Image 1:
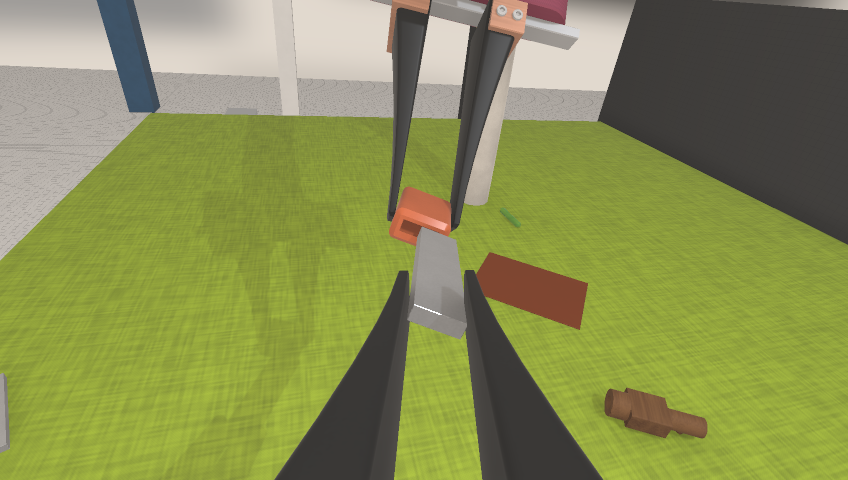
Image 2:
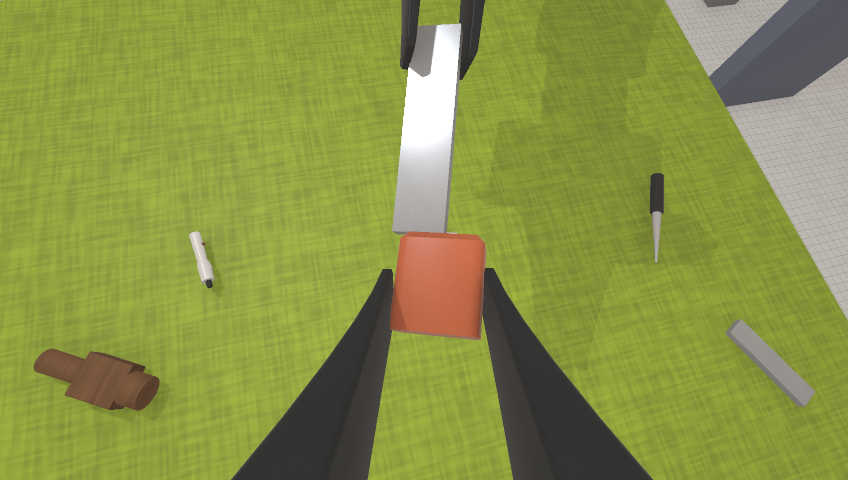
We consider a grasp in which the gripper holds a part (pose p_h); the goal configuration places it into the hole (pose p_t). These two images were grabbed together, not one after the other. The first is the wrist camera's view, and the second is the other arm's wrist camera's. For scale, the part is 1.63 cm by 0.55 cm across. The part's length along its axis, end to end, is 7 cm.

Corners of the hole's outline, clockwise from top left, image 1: (403, 219), (439, 232), (434, 243), (399, 230)
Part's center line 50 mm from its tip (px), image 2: (433, 85)

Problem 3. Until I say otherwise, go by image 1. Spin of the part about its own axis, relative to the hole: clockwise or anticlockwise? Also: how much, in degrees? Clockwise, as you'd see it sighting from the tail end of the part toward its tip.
Clockwise, 1°
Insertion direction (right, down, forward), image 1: [0.07, -0.45, 0.89]

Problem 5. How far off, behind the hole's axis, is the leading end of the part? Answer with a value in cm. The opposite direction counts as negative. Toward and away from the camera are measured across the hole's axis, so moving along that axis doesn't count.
0.19

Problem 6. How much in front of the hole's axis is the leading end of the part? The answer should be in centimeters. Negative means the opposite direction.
-0.19

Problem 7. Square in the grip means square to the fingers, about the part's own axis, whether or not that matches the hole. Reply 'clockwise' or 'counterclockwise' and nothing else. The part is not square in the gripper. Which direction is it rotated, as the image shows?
clockwise

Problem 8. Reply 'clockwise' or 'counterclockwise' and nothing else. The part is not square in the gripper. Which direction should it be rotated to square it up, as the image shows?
counterclockwise
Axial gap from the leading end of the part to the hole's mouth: 0.06 cm
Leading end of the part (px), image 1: (436, 238)

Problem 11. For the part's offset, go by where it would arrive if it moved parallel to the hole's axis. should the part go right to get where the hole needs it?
no

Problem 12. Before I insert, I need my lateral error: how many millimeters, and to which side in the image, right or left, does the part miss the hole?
8.0 mm, right
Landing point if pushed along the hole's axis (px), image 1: (436, 237)
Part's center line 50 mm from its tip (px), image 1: (437, 289)
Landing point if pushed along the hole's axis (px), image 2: (419, 236)
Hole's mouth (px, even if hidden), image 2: (445, 237)
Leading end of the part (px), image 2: (419, 234)
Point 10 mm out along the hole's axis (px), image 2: (448, 207)
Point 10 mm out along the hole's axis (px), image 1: (417, 242)
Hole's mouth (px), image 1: (419, 231)

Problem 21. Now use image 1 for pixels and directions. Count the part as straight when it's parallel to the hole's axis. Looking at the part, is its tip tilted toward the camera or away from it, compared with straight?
away
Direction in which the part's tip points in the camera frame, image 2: [-0.09, 0.99, -0.14]
